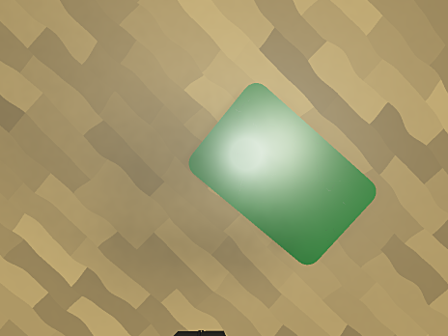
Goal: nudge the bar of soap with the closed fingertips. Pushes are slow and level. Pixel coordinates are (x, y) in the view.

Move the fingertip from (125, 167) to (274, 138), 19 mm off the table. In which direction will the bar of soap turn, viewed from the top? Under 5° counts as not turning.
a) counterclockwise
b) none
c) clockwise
c
